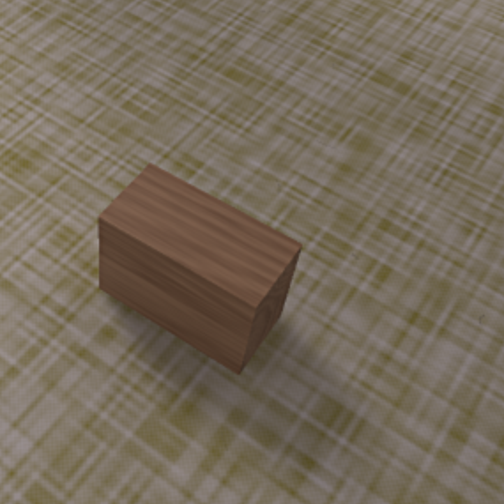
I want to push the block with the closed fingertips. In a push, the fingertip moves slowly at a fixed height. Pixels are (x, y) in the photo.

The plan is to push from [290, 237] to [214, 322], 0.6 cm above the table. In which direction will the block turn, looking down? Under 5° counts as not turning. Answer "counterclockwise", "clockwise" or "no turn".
clockwise
